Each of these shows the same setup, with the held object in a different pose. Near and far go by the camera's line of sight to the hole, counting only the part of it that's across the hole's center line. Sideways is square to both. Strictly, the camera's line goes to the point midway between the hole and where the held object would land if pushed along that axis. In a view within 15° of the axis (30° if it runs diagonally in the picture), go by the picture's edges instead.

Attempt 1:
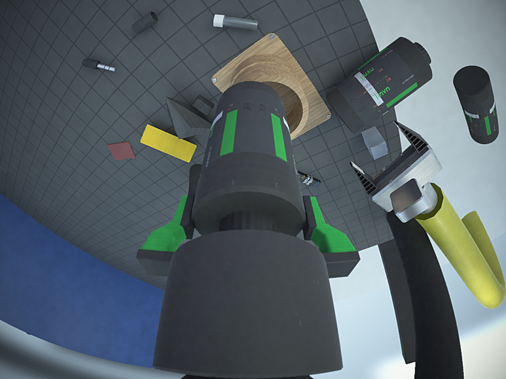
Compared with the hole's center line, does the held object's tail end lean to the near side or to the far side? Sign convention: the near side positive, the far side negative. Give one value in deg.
0.0
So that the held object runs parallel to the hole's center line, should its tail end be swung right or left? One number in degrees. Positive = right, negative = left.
0.2
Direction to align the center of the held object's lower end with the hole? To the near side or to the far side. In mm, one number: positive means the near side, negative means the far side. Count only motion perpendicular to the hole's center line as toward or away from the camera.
-9.1
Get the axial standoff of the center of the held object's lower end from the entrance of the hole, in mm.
8.6

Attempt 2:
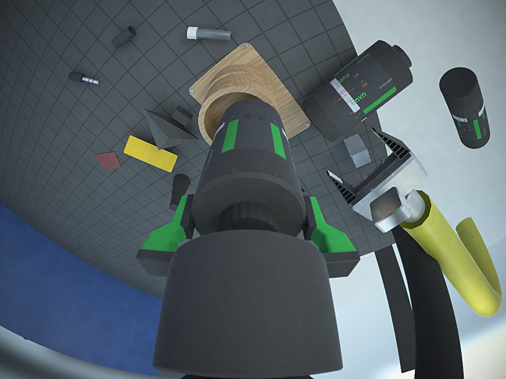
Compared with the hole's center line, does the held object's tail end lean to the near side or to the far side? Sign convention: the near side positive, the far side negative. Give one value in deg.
8.4
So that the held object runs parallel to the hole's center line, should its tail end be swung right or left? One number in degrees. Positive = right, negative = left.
1.0
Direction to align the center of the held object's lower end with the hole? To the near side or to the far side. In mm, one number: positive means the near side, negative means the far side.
2.3
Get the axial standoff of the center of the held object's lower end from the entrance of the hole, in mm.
4.6

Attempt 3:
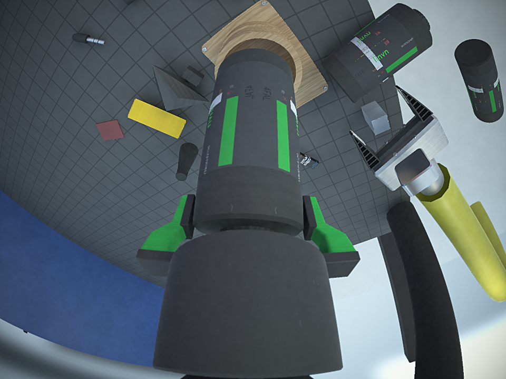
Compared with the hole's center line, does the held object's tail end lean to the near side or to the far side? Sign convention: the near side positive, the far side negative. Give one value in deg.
-19.3
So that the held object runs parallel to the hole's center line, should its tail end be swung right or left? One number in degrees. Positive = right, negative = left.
3.3
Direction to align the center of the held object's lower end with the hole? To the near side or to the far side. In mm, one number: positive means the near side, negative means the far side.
-4.5
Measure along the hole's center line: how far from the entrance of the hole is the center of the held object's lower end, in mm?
Can't tell exactly at this size: roughly 9 to 34 mm. A closer look would settle it.

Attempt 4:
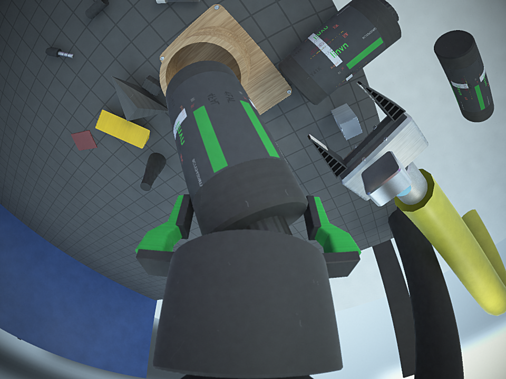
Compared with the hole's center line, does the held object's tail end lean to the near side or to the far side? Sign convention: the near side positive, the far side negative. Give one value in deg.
-3.0
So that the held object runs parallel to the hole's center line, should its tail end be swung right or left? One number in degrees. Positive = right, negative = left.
-27.7
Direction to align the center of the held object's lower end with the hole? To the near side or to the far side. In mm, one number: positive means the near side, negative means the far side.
4.7
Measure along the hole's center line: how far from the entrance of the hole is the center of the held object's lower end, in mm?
Can't tell exactly at this size: roughly 3 to 27 mm. A closer look would settle it.

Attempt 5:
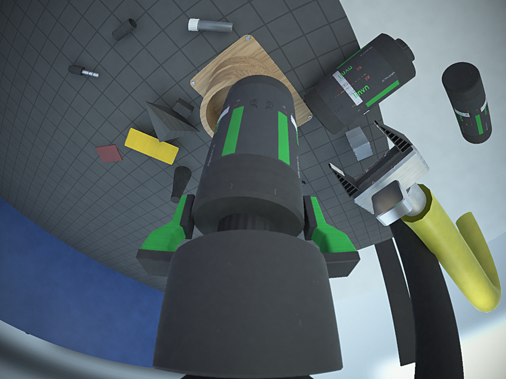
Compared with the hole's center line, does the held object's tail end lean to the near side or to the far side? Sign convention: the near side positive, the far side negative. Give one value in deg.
-3.7
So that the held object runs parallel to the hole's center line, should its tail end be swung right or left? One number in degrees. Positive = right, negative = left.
4.4
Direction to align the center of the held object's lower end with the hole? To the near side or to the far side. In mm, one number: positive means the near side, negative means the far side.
-17.8
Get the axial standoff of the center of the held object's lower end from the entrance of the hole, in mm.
7.5

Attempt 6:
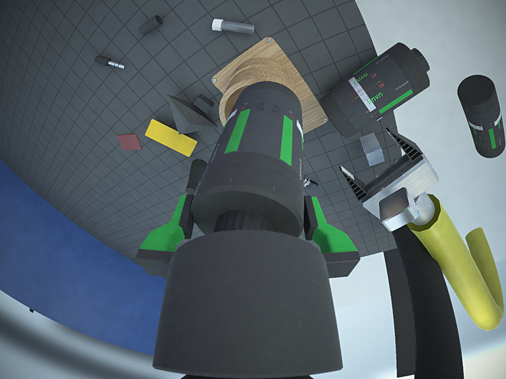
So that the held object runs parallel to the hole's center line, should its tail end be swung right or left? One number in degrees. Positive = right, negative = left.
2.8
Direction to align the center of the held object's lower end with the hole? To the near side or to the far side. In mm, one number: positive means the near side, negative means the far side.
-16.7
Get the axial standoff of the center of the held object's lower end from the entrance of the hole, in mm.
18.5

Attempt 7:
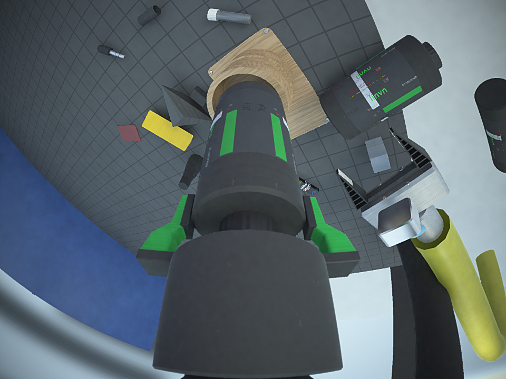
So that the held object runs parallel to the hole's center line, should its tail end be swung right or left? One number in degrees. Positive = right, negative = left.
-11.2
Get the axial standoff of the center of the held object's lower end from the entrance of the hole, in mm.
6.5
